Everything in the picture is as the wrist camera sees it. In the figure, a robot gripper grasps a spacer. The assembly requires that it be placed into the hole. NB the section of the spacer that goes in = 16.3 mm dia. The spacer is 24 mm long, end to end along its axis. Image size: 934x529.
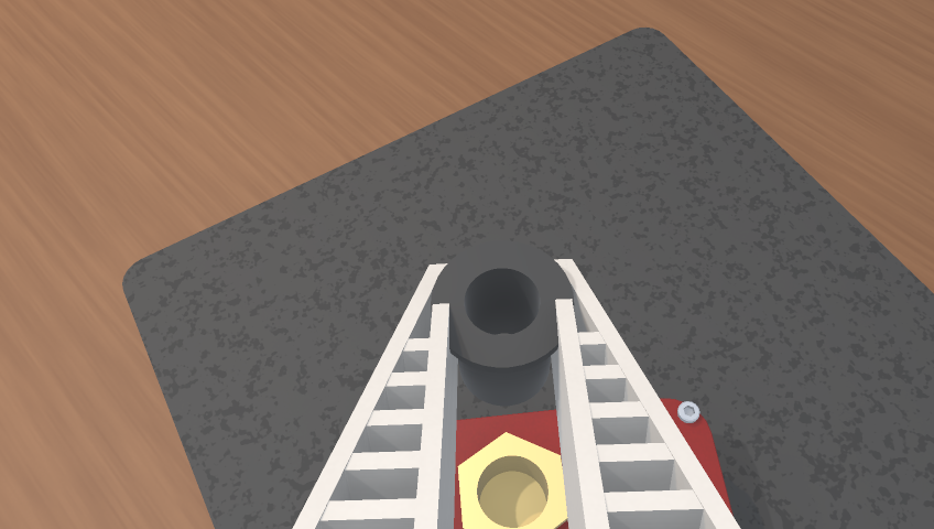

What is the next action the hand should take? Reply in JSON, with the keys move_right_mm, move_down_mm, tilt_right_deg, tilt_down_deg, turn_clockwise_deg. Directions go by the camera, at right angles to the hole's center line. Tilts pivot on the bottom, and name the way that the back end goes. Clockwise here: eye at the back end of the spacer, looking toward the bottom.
{"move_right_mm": 1.0, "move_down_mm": -0.1, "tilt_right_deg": 0, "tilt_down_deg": 0, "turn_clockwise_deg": 0}
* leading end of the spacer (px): [504, 362]
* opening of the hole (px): [512, 490]
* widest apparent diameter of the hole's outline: 72 px
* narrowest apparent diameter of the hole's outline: 71 px
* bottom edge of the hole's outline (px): [513, 527]
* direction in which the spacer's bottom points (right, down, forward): [0.04, 0.52, 0.85]
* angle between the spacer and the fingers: 68 deg

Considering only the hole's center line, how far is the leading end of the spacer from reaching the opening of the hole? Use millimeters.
Unclear from nearly end-on: roughly 76 to 99 mm. A side view would settle it.
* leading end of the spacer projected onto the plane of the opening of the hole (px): [509, 491]
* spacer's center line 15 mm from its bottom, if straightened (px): [503, 325]
